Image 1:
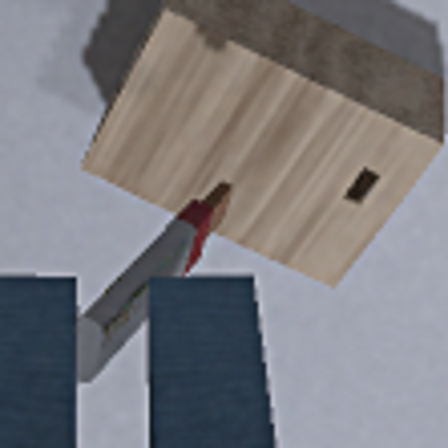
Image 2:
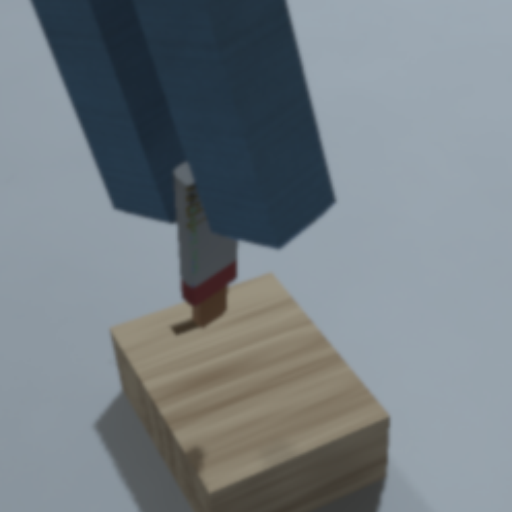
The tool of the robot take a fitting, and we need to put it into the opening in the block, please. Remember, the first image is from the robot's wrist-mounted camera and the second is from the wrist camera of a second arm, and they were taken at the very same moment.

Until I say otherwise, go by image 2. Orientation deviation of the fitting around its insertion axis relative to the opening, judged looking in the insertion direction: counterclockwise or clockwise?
counterclockwise
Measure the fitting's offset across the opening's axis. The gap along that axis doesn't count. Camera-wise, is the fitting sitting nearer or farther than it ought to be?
nearer
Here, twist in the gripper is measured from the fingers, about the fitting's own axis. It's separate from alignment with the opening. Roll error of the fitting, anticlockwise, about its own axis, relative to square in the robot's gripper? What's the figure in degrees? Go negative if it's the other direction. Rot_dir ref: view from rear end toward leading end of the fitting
-12
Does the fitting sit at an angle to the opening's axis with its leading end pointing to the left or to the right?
left
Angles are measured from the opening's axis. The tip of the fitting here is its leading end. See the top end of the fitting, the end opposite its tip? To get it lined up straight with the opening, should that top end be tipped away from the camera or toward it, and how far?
Away from the camera, 17 degrees.
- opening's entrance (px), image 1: (361, 186)
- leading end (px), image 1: (225, 196)
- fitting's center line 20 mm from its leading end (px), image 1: (167, 261)
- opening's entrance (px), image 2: (188, 325)
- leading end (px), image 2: (210, 319)
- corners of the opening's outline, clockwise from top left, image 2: (170, 326), (201, 315), (207, 323), (175, 335)
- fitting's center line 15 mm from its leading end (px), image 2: (209, 272)
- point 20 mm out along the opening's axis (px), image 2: (178, 250)
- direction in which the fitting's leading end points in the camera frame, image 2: [-0.13, 0.50, 0.85]
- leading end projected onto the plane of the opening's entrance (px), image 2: (219, 400)
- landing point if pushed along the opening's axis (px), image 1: (248, 113)
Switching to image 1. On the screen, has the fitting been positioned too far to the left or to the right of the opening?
It has been positioned too far to the left.
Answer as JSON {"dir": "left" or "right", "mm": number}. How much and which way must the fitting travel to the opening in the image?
{"dir": "right", "mm": 20.9}
